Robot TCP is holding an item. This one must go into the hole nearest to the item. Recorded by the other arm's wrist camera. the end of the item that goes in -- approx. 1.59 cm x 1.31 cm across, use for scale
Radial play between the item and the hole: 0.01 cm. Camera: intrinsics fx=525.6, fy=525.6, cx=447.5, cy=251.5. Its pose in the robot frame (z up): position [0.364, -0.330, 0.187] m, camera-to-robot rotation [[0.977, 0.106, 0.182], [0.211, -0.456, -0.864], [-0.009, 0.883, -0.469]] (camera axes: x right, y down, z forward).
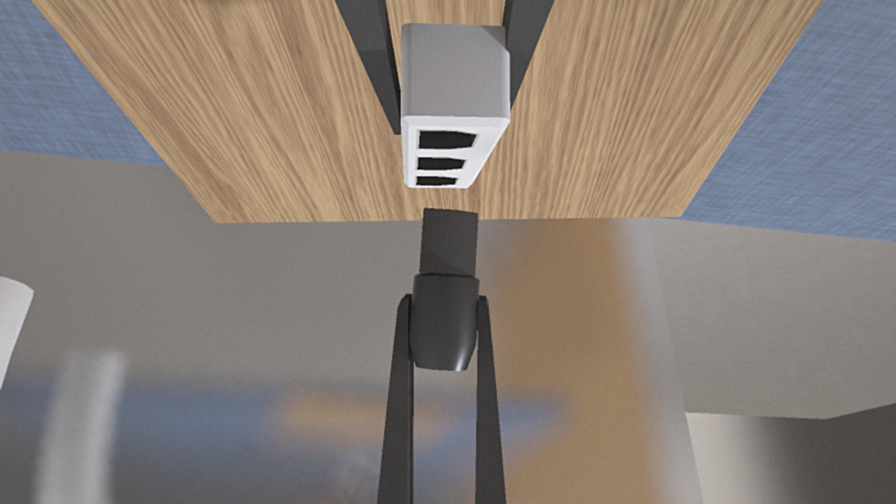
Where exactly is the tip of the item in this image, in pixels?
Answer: x=450, y=215
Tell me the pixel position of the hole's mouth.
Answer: x=446, y=140
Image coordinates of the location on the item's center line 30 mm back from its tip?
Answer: x=442, y=337
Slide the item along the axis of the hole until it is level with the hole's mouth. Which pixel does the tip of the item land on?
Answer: x=450, y=145
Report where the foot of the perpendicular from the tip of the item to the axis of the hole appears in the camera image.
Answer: x=446, y=212
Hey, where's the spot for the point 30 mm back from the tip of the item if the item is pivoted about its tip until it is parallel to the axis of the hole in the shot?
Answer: x=450, y=337
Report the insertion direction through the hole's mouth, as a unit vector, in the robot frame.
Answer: [-0.10, 0.40, -0.91]
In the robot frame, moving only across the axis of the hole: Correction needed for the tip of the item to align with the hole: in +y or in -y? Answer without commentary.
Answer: +y
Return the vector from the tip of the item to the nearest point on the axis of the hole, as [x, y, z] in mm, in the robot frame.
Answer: [-1.7, 4.0, 1.9]
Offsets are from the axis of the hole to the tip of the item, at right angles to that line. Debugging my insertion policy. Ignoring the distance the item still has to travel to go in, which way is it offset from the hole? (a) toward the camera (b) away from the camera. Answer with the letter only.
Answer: b
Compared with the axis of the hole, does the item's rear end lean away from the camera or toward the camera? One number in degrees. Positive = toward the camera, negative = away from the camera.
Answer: 3
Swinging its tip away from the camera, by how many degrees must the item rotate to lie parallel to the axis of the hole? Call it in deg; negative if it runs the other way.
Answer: -3
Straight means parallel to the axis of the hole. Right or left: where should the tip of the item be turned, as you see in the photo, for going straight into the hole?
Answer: left
